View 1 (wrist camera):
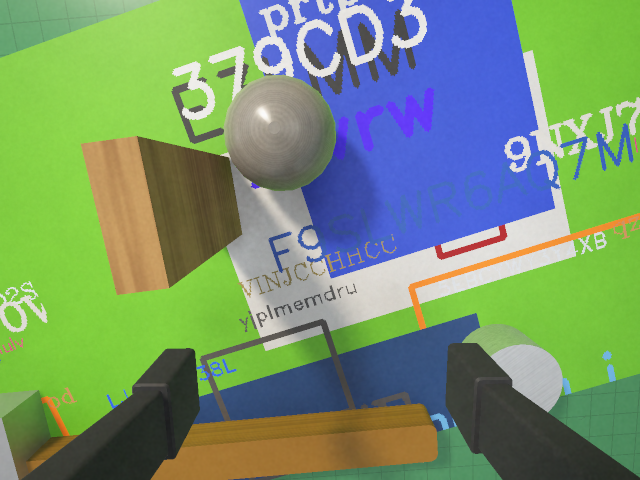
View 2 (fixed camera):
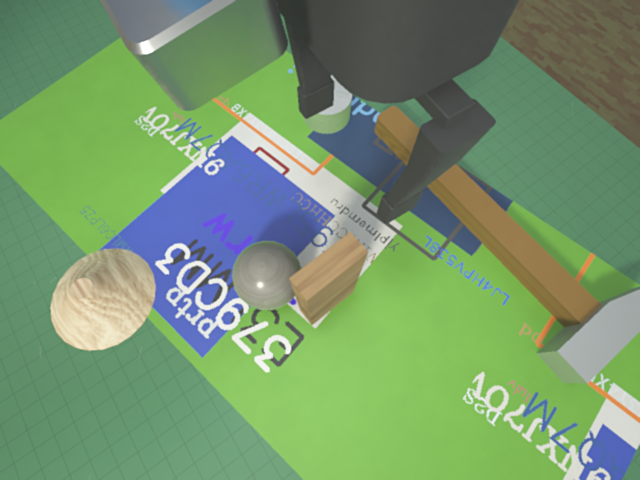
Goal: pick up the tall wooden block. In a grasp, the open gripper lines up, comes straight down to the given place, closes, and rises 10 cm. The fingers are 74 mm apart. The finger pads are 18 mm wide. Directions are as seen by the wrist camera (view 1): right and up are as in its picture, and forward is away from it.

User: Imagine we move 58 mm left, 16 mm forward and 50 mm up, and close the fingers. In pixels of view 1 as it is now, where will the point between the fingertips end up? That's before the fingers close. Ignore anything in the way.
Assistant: (151, 212)

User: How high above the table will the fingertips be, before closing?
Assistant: 64 mm

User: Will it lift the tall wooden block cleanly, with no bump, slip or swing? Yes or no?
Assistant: Yes
